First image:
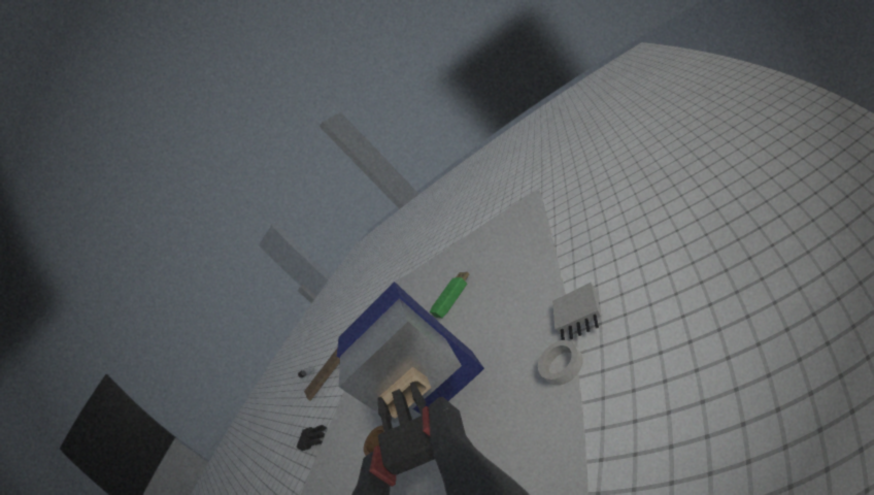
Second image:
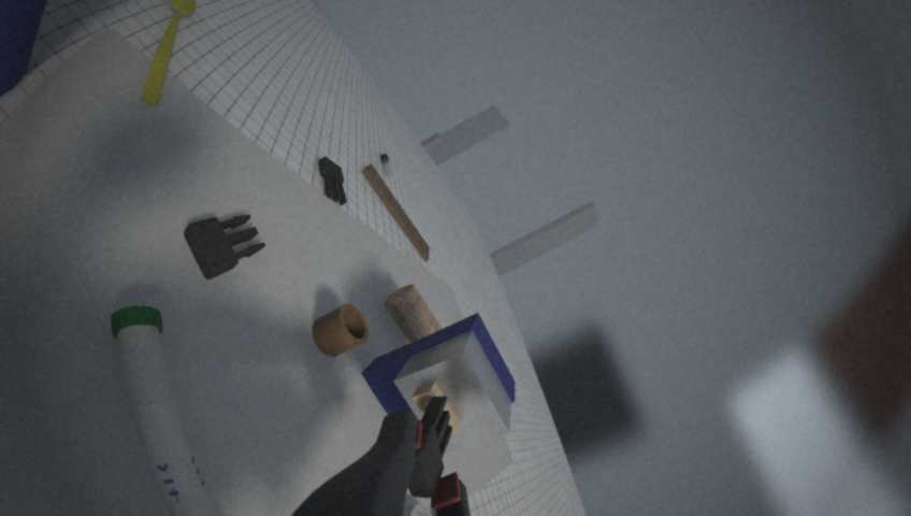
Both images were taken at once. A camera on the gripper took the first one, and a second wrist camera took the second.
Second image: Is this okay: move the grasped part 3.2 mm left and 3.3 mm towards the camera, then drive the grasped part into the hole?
Not yet. That move goes the wrong way. Turn the grasped part 20 degrees counterclockwise, as seen from its tail end. Move the grasped part 3.2 mm left and 3.3 mm away from the camera. Then push it straight in.

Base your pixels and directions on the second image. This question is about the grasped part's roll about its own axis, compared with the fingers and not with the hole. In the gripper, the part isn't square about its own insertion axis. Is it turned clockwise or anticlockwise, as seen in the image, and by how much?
clockwise, 20°

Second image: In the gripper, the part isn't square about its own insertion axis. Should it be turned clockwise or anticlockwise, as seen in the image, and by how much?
anticlockwise, 20°
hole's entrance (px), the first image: (405, 398)
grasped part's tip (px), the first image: (398, 394)
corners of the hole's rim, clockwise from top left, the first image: (383, 408), (415, 379), (427, 387), (395, 415)
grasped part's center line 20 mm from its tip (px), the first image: (406, 423)
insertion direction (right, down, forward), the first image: [-0.24, -0.19, 0.95]
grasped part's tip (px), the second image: (442, 413)
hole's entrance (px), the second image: (434, 415)
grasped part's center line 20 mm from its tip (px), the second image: (430, 441)
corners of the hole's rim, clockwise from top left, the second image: (414, 399), (429, 393), (453, 431), (438, 435)
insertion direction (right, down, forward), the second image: [0.17, -0.13, 0.98]
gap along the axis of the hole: 0.4 mm
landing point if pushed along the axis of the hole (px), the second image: (443, 413)
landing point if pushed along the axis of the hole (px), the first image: (398, 393)

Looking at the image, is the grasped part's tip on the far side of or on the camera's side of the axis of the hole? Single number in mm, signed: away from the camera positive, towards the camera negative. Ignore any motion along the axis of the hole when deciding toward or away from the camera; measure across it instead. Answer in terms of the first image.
-3.8

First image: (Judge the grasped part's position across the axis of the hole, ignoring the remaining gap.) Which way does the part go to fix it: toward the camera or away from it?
Away from the camera, 3.8 mm.

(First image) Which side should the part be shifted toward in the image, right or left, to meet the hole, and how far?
Right, 2.6 mm
